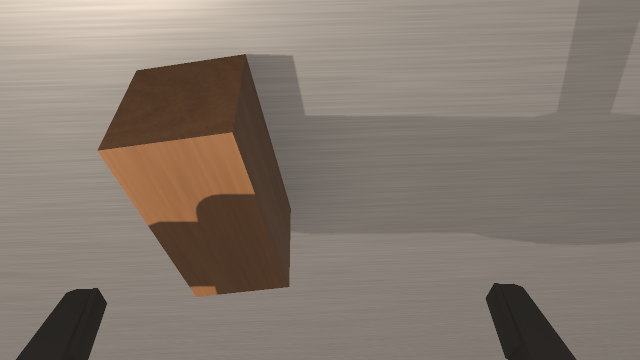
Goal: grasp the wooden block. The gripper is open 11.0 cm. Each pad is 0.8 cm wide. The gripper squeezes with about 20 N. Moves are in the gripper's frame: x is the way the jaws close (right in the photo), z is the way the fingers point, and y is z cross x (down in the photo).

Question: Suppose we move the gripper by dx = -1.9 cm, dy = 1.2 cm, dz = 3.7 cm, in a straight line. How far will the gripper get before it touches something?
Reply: All the way

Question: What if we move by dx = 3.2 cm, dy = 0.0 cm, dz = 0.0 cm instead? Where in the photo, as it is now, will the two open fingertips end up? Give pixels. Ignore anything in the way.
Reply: (217, 293) and (594, 288)

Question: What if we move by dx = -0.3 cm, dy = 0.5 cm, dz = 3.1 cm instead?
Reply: (128, 219) and (449, 218)

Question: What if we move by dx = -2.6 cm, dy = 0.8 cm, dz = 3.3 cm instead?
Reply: (63, 221) and (382, 219)

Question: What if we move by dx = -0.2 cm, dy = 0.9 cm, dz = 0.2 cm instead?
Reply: (110, 305) and (473, 300)

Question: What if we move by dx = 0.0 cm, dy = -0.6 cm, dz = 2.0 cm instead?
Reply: (117, 226) and (475, 224)

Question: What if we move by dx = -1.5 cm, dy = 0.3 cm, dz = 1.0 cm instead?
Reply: (65, 270) and (429, 266)

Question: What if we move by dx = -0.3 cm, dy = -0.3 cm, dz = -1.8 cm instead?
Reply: (63, 355) and (502, 346)
